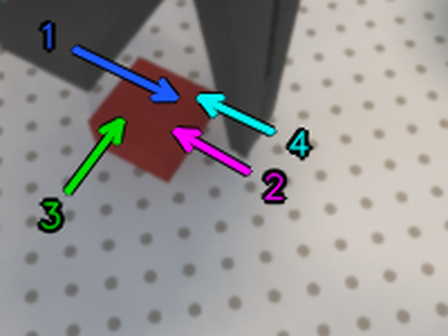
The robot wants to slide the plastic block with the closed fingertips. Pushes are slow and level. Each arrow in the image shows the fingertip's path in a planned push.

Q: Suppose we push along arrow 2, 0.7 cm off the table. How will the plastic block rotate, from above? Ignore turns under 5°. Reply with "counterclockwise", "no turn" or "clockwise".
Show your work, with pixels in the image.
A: The push goes from (247, 171) to (177, 131).
In the image, it goes mostly left.
The center of mass is at (153, 118).
The push's line passes through the center of mass.
Pushing left, through the center of mass, slides it with almost no turn.
Answer: no turn
